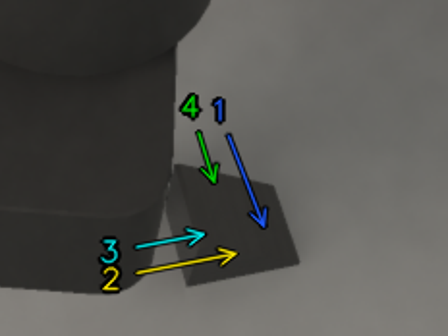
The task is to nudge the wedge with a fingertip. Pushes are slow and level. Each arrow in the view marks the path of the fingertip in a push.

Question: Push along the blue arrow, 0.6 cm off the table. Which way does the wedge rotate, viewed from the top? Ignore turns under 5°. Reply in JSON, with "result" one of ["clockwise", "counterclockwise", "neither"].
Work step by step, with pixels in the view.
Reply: The push goes from (228, 135) to (263, 225).
In the view, it goes mostly down.
The center of mass is at (219, 225). Projected to the push's height, it's at (217, 232).
The push's line passes right of the center of mass.
Pushing down, right of the center of mass, turns it clockwise.
Answer: {"result": "clockwise"}
